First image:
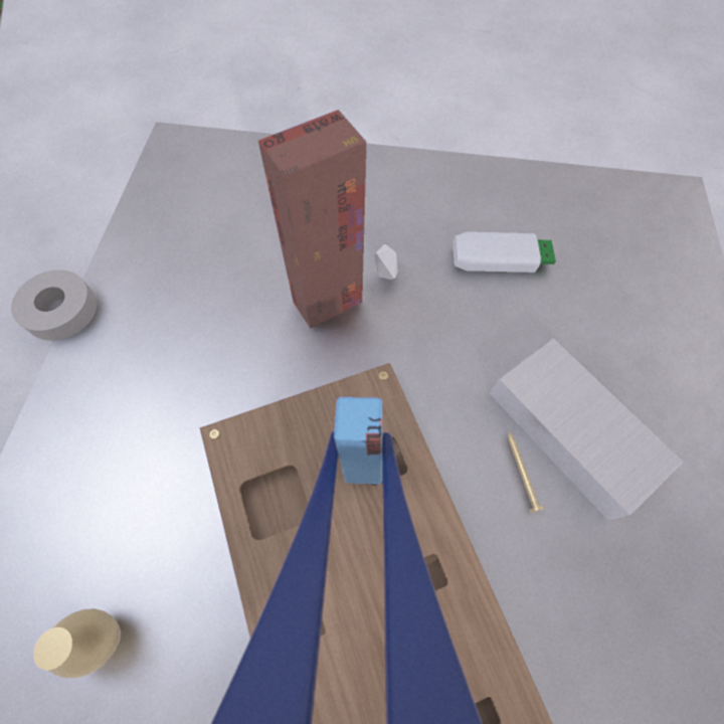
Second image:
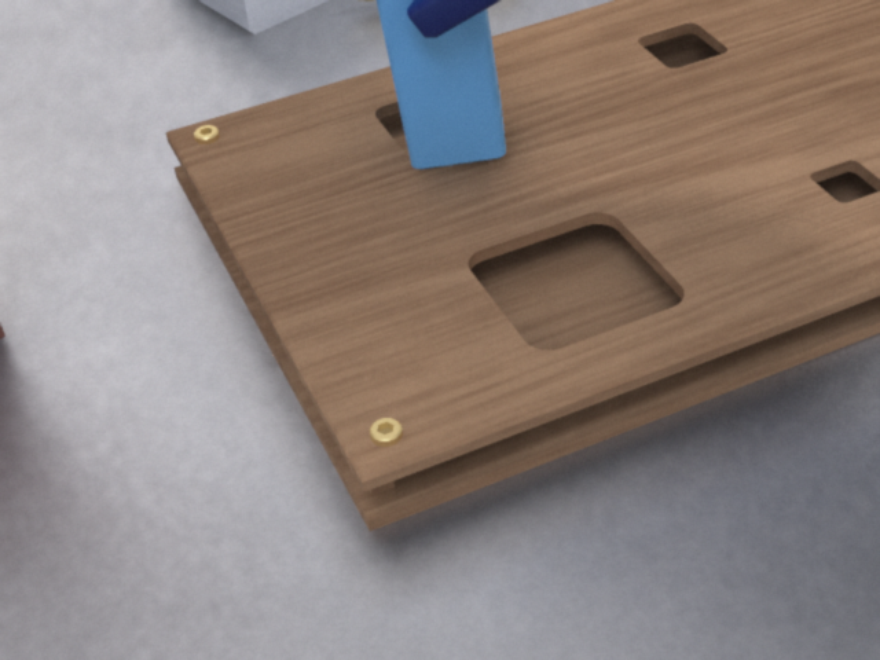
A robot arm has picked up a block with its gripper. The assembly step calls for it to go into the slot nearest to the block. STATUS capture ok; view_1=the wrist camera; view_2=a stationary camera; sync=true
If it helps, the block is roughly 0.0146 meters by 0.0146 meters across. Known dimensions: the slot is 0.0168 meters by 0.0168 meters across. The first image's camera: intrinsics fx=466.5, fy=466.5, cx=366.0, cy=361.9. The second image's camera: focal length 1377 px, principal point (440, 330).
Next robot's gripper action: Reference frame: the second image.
Swing the block's upper end 5° right and 3° away from the camera, pivoting on its tip. Turn it 23° counterclockwise, as seen from its upper end. Shift the block 3 mm left and 7 mm away from the camera. Then guide it straight in.
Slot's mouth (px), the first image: (382, 460)
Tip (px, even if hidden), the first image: (364, 466)
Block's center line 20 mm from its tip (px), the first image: (362, 448)
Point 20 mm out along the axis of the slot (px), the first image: (385, 447)
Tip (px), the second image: (458, 139)
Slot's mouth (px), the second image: (438, 120)
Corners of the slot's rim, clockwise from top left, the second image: (370, 109), (463, 81), (509, 130), (411, 161)
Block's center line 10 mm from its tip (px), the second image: (448, 86)
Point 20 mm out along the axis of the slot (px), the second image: (429, 7)
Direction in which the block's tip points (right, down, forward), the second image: [0.15, 0.70, 0.70]
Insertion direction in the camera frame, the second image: [0.07, 0.75, 0.66]
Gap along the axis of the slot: 1 mm
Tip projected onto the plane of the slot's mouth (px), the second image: (458, 144)
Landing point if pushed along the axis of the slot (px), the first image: (364, 466)

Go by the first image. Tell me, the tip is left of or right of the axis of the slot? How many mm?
7 mm left

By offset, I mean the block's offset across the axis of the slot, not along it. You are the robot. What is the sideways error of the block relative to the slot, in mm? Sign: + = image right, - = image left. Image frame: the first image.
-7 mm
